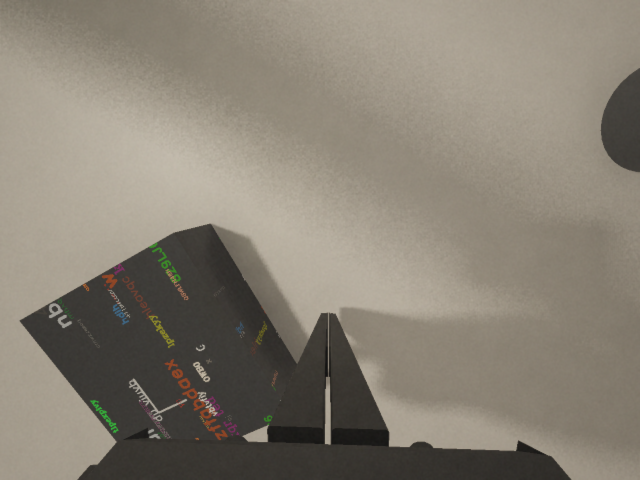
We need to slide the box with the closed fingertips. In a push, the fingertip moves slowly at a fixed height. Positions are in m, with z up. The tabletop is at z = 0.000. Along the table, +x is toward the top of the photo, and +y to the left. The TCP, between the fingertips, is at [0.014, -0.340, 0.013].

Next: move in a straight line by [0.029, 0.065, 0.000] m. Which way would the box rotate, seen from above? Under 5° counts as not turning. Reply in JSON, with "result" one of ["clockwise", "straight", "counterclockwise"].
{"result": "counterclockwise"}
